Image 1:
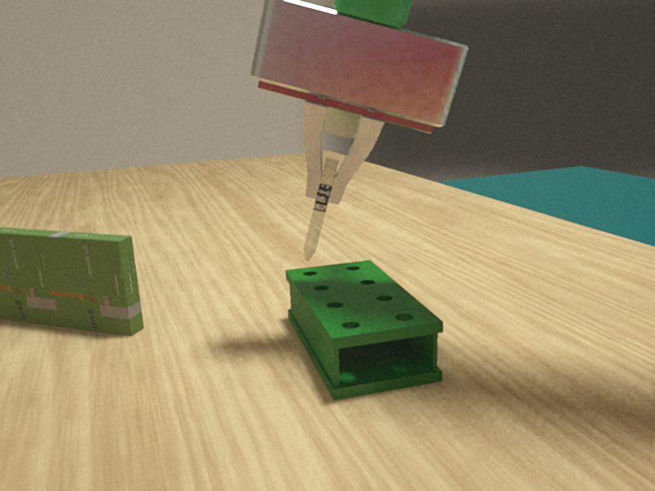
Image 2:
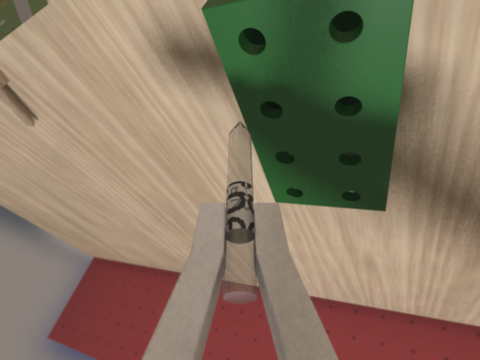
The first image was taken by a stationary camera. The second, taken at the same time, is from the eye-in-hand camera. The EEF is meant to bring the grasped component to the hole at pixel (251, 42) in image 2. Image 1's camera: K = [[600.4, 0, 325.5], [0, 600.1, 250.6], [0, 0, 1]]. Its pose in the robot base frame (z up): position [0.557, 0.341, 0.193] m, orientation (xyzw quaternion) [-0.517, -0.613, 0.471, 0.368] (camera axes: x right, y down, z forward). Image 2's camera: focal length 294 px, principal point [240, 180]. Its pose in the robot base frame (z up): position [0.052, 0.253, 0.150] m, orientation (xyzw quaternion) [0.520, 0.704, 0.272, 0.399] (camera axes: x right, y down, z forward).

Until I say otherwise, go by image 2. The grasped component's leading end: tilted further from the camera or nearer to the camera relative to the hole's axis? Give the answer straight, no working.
further

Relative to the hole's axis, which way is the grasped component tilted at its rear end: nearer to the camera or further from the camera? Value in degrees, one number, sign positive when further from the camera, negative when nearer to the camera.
-13

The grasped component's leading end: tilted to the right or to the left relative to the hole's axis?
left

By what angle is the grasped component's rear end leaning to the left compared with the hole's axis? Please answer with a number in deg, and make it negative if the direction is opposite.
-13

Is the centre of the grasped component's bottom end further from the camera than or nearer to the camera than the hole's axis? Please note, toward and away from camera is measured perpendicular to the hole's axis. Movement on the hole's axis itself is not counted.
further

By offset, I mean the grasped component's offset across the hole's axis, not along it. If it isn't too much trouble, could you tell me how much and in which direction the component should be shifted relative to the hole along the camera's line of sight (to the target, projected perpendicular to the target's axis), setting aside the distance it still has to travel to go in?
26 mm toward the camera

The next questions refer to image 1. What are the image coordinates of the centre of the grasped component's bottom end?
[306, 260]

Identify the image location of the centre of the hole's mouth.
[309, 273]

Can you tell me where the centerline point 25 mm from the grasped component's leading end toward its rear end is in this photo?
[315, 227]

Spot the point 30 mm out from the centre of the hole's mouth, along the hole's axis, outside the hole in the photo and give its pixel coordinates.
[308, 236]

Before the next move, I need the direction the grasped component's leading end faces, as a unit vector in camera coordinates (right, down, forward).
[-0.25, 0.96, 0.16]

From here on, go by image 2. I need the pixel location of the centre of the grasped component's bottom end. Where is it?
[239, 123]

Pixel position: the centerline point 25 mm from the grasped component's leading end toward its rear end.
[239, 163]

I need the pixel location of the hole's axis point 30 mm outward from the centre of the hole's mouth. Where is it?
[229, 89]

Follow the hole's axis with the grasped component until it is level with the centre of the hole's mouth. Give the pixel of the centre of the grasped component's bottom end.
[251, 96]

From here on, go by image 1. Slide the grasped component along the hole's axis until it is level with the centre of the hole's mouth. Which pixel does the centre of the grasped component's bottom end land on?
[308, 285]

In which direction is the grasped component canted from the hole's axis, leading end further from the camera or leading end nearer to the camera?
nearer

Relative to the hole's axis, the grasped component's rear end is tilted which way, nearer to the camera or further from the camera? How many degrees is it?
7° further

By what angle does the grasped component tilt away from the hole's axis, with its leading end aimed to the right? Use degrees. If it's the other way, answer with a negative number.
-17
